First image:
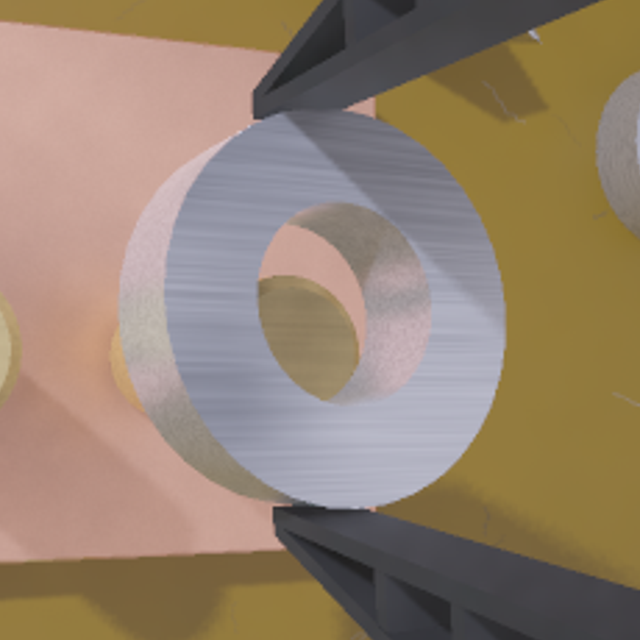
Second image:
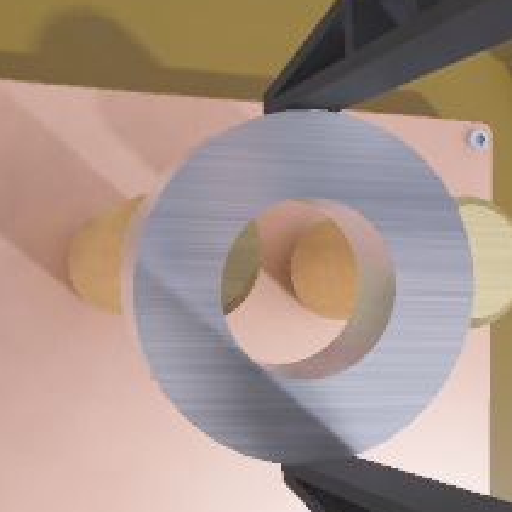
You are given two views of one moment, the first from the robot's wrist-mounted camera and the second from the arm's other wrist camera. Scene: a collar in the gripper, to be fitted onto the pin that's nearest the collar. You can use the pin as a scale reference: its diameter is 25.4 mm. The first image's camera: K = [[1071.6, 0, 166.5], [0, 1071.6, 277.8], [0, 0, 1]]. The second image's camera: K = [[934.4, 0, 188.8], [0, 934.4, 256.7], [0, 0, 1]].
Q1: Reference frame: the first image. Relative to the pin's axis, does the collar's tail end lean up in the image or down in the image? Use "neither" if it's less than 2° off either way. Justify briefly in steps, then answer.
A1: Leading end at [287, 316]
10 mm back along its center line: [327, 307]
If it were straight, that would be at [321, 313]
The difference has a component of 6.0 px up in the image
At about 7.73 px/mm, that's 6.0 / 7.73 = 0.8 mm
Its tail end leans asin(0.8 / 10) = 5° that way, so its leading end points down in the image
=> up
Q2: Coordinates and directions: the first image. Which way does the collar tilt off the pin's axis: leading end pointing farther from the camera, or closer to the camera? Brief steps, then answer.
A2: Leading end at [287, 316]
10 mm back along its center line: [327, 307]
If it were straight, that would be at [321, 313]
The difference has a component of 6.9 px farther from the camera
At about 6.94 px/mm, that's 6.9 / 6.94 = 1.0 mm
Its tail end leans asin(1.0 / 10) = 6° that way, so its leading end points closer to the camera
=> closer
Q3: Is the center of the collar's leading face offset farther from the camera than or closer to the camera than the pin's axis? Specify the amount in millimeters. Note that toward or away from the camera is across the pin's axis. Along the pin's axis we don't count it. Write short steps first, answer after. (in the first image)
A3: The first image: leading end at [287, 316], pin at [293, 355]
The second image: leading end at [280, 281], pin at [197, 250]
Let g be the gap along the axis, d the offset away from the first image's camera, and s the offset downward in the first image
s ≈ -5.8 mm
In the first image it looks -0.7 mm out along the axis: 0.43 g + 0.9 d + 0.04 s = -0.7
In the second image it looks 12.2 mm out along the axis: 0.3 g - 0.95 d + 0.12 s = 12.2
Solving: g = 16.5 mm, d = -8.4 mm
=> closer, 8.4 mm
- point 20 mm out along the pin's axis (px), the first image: [357, 355]
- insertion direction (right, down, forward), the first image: [-0.32, 0.07, 0.94]
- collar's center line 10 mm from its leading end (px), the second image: [299, 286]
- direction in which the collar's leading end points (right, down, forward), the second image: [-0.19, -0.04, 0.98]
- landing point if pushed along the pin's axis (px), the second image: [244, 282]
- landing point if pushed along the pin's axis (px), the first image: [241, 320]
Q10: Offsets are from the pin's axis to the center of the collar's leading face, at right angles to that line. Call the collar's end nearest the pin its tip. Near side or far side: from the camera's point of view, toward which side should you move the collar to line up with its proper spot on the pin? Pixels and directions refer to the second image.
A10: Near side
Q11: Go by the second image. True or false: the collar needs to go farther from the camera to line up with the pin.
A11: False
